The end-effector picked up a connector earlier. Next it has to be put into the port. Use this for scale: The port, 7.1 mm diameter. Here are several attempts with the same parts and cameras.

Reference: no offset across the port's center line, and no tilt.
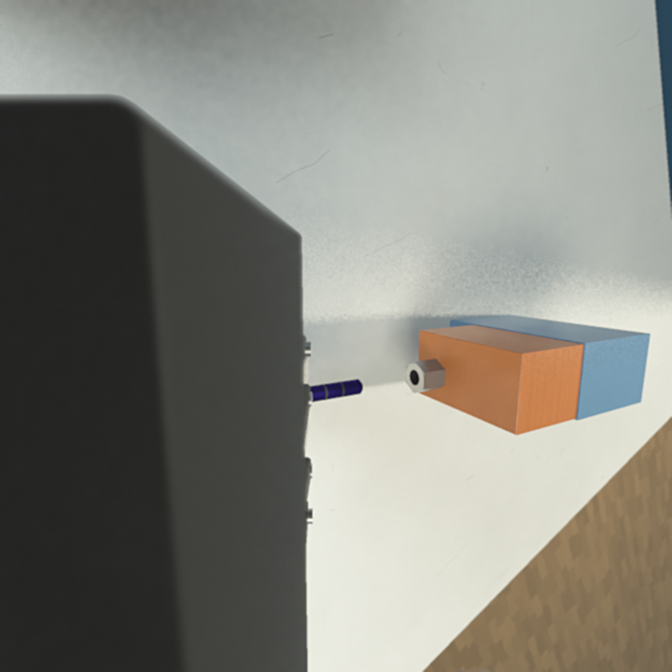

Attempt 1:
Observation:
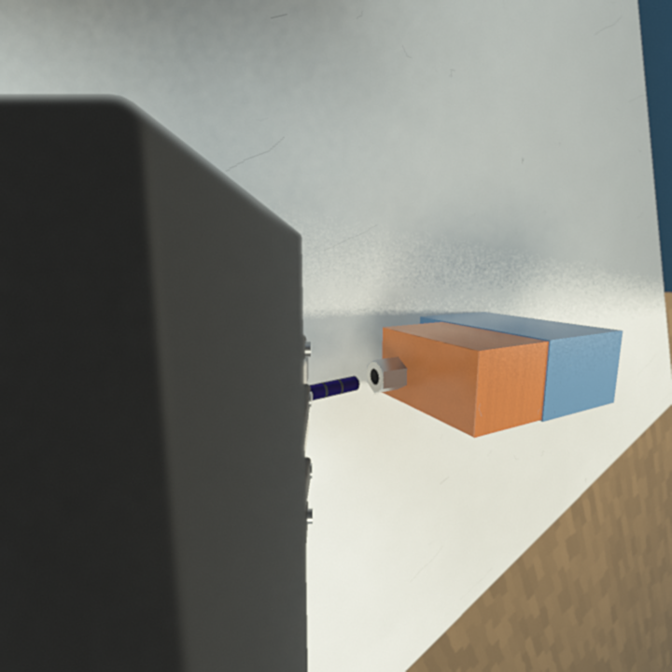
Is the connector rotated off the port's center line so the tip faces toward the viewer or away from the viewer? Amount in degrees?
away, 6°
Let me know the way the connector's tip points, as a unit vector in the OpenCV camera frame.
[0.83, -0.11, 0.55]

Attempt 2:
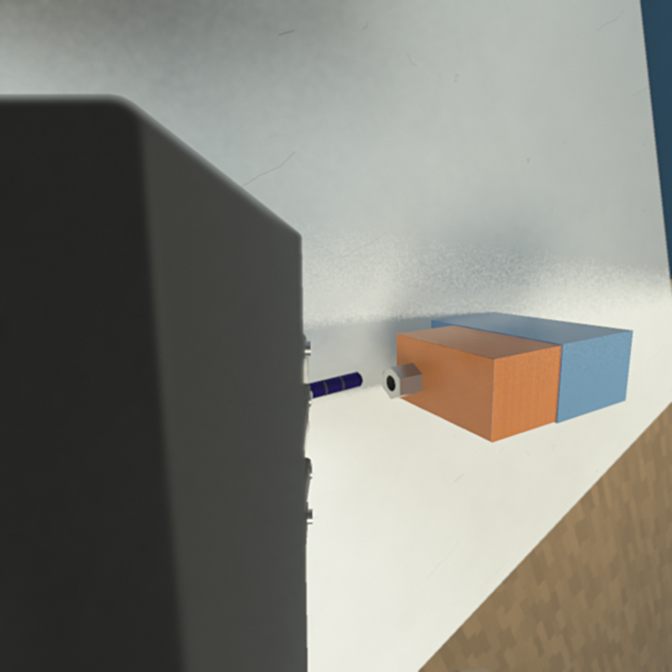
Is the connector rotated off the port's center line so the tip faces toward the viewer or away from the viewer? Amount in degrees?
toward, 1°
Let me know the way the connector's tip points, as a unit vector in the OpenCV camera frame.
[0.88, -0.17, 0.44]

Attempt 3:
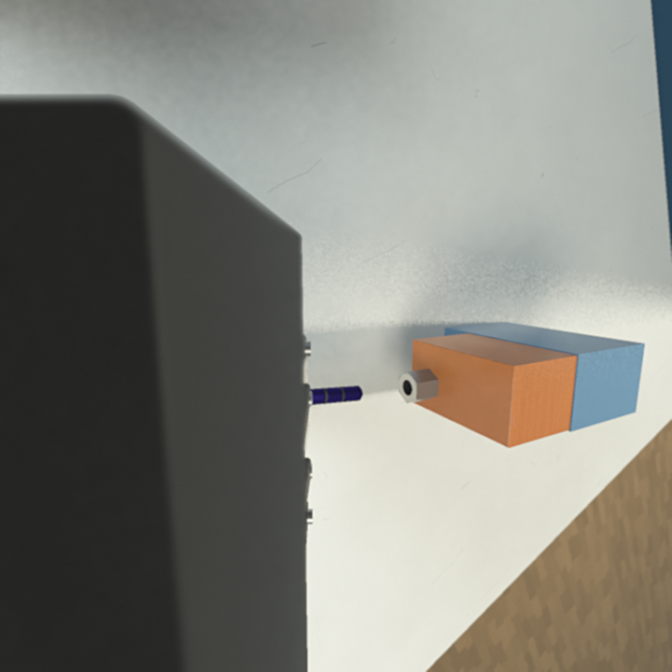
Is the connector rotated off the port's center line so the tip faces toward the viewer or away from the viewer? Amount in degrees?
away, 1°
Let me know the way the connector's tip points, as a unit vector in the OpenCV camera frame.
[0.88, 0.00, 0.47]

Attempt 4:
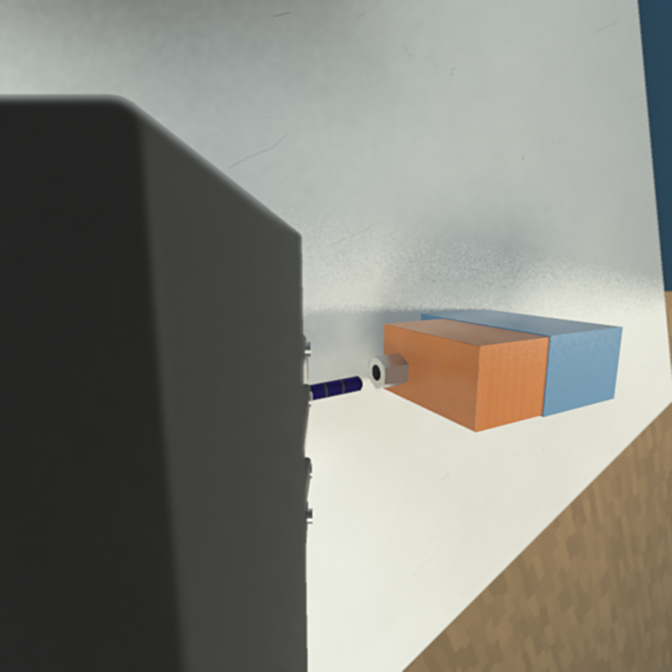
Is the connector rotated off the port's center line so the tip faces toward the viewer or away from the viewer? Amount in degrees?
toward, 1°
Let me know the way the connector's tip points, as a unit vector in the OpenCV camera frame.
[0.88, -0.12, 0.45]

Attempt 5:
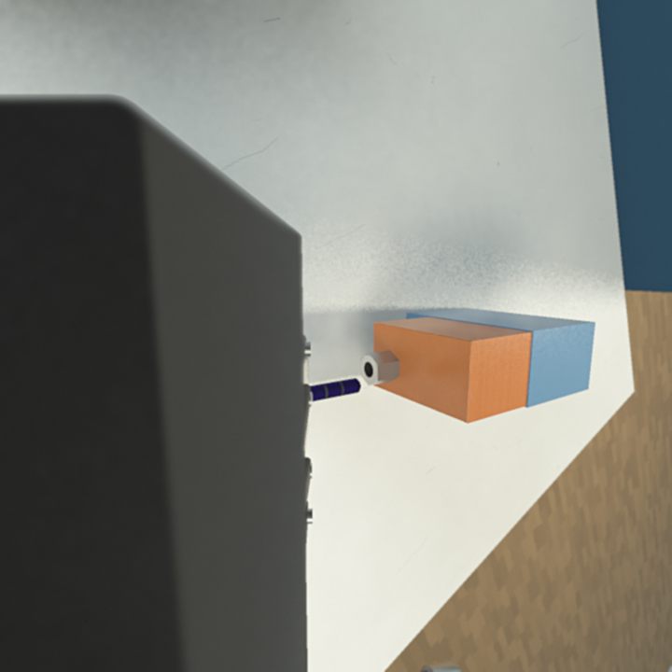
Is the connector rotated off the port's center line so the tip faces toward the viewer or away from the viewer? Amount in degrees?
0°
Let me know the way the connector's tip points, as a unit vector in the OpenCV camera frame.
[0.85, -0.09, 0.52]

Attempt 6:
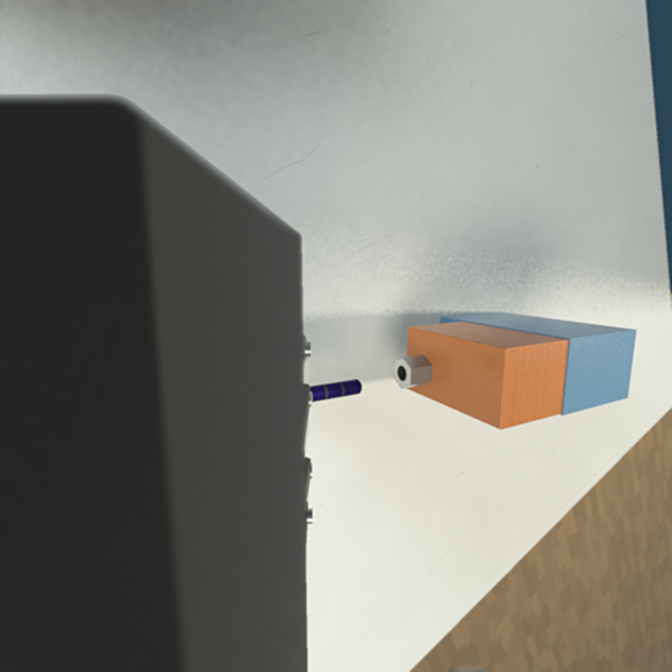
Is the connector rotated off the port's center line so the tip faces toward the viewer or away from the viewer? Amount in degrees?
away, 2°
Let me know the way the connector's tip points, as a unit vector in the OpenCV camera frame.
[0.87, -0.08, 0.49]

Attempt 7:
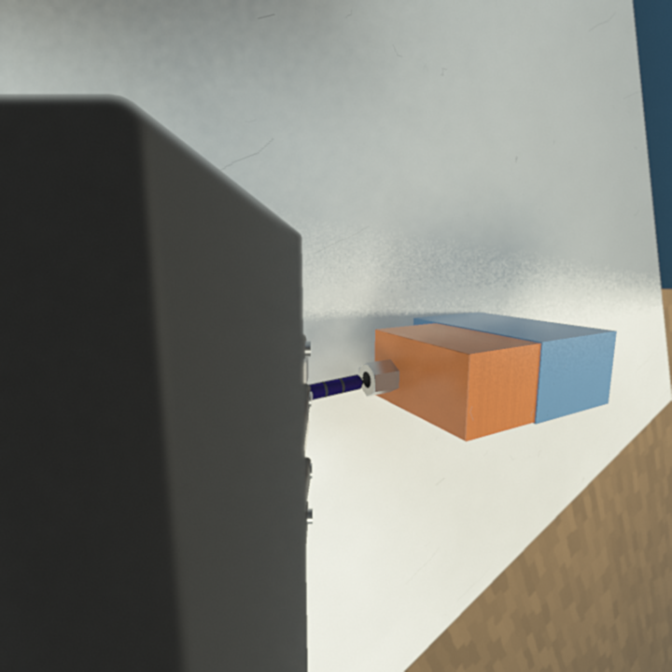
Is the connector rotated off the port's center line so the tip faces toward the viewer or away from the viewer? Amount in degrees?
toward, 1°
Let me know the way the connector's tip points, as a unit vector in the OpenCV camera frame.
[0.88, -0.14, 0.45]
